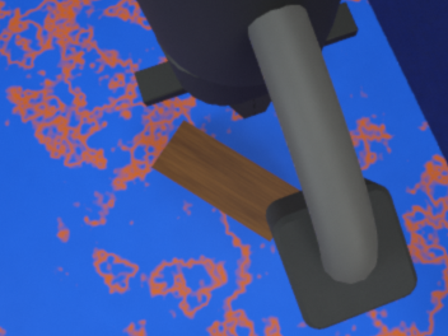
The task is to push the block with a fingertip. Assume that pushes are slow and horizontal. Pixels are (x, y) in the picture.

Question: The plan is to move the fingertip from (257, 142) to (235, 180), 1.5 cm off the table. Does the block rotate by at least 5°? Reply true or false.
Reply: true
